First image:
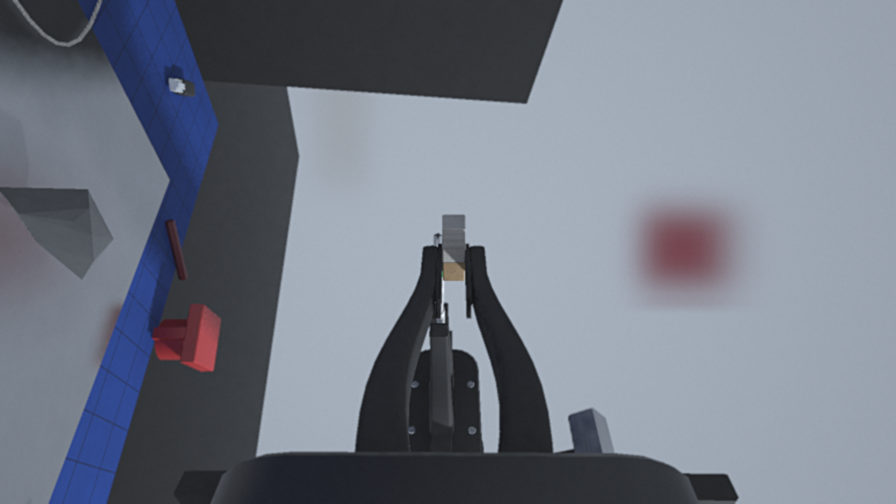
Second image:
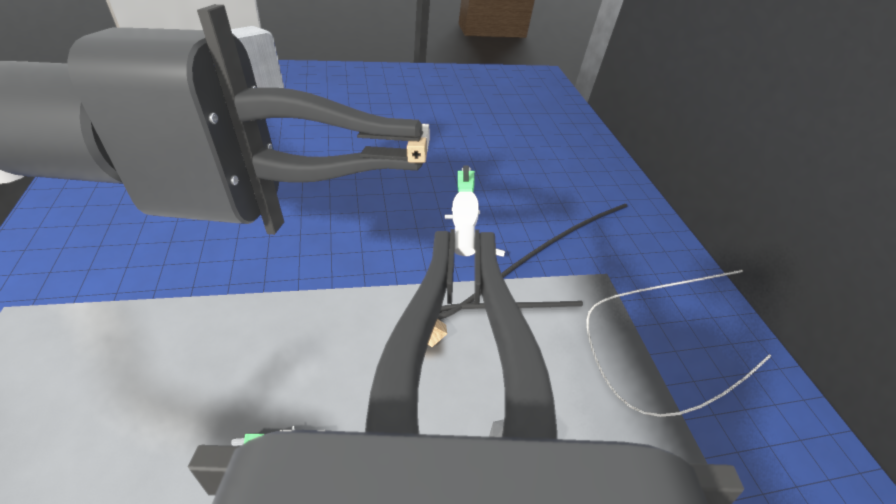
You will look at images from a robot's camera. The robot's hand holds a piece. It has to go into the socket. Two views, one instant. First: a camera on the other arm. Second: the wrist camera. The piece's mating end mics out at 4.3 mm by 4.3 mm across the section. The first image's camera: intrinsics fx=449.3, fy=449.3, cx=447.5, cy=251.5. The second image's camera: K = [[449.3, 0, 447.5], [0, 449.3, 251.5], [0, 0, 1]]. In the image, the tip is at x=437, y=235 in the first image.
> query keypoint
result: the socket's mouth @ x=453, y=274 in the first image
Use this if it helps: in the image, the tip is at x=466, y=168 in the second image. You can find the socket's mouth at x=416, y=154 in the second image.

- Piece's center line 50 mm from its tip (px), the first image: x=440, y=306
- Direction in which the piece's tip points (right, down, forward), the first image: [-0.01, -0.73, -0.68]
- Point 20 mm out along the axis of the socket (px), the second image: x=412, y=173
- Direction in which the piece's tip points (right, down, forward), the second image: [0.04, -0.62, 0.79]
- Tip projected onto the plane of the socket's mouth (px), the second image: x=466, y=168
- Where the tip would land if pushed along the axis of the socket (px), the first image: x=437, y=234
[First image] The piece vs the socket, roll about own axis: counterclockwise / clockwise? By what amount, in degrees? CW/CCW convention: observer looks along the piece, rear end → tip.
Counterclockwise, 1°
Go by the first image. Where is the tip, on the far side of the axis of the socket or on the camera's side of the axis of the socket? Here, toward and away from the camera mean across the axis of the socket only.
Far side
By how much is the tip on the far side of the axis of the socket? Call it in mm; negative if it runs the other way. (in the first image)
25.2
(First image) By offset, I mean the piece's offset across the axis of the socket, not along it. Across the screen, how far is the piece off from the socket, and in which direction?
6.6 mm to the left
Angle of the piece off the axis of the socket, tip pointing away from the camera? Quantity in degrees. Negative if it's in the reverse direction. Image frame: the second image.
0
